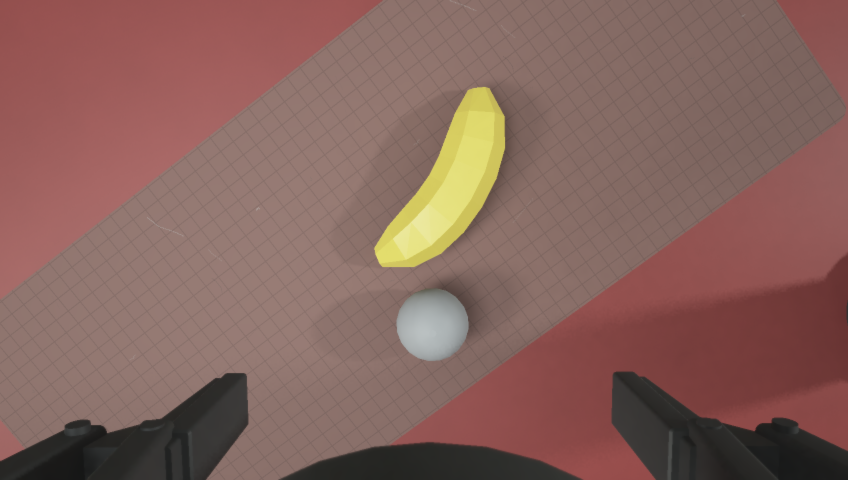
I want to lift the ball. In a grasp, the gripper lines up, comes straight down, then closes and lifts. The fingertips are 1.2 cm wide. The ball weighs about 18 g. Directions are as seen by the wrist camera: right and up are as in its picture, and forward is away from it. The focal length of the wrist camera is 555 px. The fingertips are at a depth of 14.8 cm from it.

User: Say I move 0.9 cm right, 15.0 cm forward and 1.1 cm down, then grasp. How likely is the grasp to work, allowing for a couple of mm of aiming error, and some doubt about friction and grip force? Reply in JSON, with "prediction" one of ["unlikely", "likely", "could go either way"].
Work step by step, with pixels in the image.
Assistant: Open fingertips: (353, 339) and (533, 338)
Their height above the table: 2.2 cm
Way in: clear.
The fingers overlap it by 1.7 cm from their tips.
Width at the pads: 3.7 cm
Once gripped, the pads press on it about 10° from head-on.
Weight: about 18 g
Center of mass: (432, 324), 0.8 cm horizontally from the middle of where it's gripped
The pads can hold that.
Answer: {"prediction": "likely"}

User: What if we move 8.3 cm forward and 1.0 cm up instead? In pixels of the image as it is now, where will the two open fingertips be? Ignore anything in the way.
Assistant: (311, 318) and (544, 317)

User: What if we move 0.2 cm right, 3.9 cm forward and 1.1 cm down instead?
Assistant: (291, 398) and (578, 398)

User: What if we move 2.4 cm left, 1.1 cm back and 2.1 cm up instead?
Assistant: (137, 325) and (529, 324)

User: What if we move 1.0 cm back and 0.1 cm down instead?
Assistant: (235, 414) and (625, 413)

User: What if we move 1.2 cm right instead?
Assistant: (293, 397) and (657, 396)
